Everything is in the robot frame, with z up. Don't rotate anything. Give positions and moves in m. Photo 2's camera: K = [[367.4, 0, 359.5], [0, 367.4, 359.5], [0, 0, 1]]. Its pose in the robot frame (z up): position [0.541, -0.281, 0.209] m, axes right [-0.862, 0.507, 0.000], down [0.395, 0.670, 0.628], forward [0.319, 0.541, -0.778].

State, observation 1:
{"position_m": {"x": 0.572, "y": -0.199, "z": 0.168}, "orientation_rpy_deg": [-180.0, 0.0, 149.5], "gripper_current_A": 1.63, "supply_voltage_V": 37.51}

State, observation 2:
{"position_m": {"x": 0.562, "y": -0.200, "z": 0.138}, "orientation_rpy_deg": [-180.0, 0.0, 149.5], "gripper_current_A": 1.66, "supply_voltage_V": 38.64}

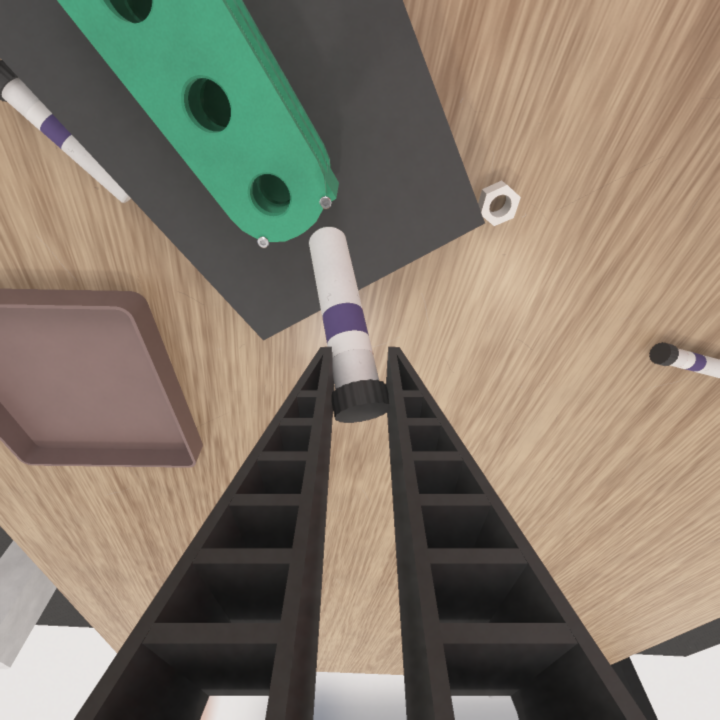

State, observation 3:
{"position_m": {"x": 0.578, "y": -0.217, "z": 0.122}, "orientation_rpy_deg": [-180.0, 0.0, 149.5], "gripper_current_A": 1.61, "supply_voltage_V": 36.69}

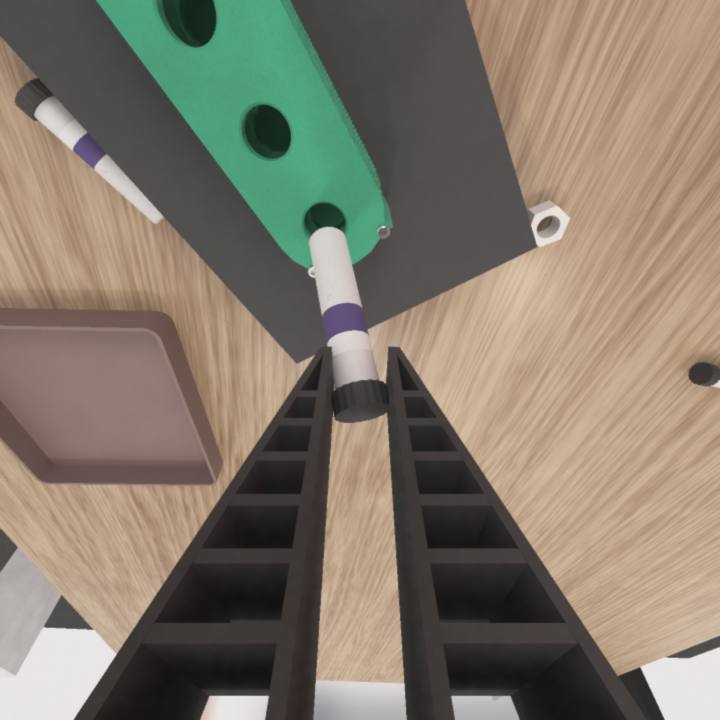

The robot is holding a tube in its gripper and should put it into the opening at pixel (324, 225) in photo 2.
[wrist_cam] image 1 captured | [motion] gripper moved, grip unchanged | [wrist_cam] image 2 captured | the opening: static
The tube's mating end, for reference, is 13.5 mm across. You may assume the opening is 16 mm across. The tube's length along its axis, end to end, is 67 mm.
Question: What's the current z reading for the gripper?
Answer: 0.122 m
